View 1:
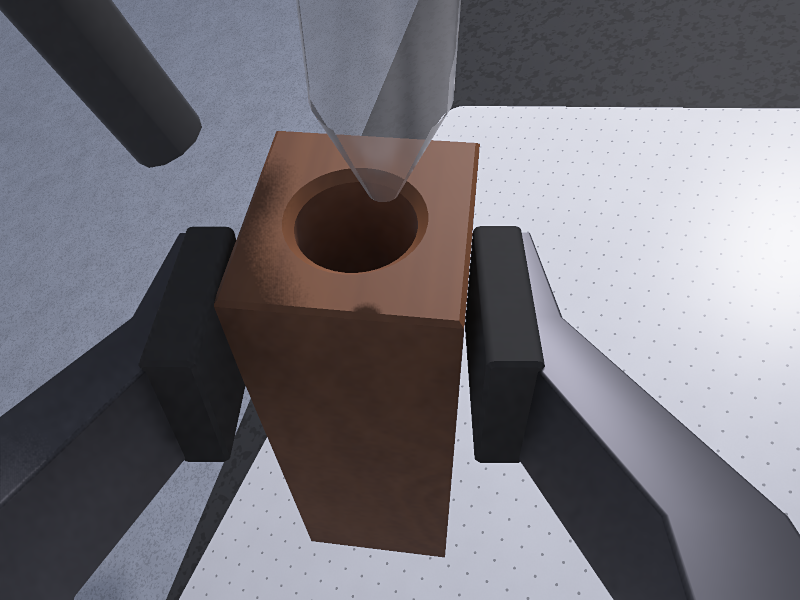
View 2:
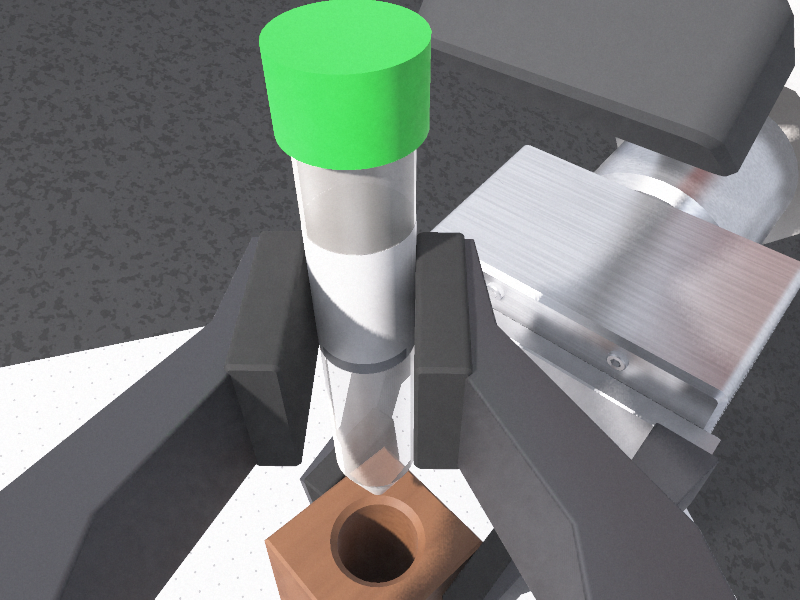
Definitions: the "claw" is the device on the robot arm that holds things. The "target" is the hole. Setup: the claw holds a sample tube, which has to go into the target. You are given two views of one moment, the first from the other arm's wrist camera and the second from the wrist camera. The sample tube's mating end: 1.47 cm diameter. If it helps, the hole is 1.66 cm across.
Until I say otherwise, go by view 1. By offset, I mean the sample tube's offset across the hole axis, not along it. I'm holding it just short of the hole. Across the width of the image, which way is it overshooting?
To the right.
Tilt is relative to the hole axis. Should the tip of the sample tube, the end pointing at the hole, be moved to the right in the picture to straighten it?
Yes
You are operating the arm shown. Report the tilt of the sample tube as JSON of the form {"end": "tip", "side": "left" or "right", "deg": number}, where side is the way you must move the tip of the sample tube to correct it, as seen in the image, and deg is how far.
{"end": "tip", "side": "right", "deg": 2}
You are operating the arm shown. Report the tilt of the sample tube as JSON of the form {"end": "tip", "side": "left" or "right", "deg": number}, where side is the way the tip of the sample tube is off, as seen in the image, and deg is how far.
{"end": "tip", "side": "left", "deg": 2}
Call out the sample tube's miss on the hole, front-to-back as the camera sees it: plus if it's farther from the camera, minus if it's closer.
-5 mm
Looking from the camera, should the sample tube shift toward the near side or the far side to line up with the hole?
Far side
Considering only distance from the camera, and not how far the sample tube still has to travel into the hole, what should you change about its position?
Move it farther from the camera
